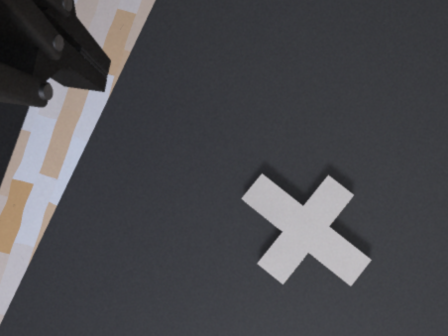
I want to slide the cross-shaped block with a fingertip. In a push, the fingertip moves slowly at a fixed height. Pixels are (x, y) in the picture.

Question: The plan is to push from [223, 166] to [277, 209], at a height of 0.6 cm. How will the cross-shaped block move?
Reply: It slides along with almost no turn.
